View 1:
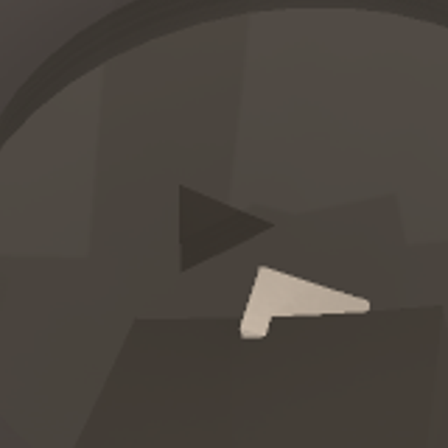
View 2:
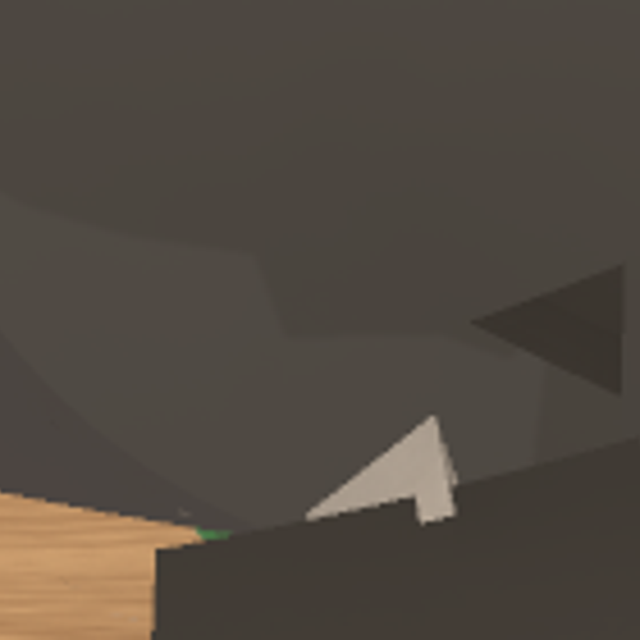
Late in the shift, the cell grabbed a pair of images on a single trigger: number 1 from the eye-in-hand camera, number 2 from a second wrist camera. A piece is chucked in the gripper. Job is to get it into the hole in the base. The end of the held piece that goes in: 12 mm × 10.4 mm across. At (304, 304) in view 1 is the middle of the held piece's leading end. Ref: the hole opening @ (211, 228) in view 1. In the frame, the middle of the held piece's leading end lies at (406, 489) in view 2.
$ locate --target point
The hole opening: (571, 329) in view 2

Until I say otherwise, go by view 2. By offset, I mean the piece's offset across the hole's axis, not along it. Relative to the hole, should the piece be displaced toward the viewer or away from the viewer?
Toward the viewer

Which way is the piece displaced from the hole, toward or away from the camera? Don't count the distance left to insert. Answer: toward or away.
away

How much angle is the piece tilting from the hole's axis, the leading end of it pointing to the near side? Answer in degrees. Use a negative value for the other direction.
-9

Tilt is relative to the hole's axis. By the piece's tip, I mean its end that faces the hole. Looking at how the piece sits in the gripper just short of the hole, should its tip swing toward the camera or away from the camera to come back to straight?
Its tip should swing 9° toward the camera.

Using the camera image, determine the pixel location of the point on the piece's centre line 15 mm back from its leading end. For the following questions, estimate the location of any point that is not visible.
(428, 630)

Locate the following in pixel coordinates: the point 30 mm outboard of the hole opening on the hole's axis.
(508, 614)

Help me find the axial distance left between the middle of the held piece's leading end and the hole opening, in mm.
18.0 mm

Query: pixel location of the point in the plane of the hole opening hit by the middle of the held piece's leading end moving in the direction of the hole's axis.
(454, 333)

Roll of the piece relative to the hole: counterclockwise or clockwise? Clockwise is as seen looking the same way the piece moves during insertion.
counterclockwise

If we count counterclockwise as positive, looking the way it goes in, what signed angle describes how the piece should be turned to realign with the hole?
-12°

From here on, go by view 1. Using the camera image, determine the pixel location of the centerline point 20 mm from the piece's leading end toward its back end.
(267, 441)

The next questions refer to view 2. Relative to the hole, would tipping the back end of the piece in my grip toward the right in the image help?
No

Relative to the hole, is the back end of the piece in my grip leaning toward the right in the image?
Yes

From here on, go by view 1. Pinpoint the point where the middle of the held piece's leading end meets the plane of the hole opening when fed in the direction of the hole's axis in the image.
(285, 216)

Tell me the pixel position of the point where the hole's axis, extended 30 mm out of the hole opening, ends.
(228, 389)

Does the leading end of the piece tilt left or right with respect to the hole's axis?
right
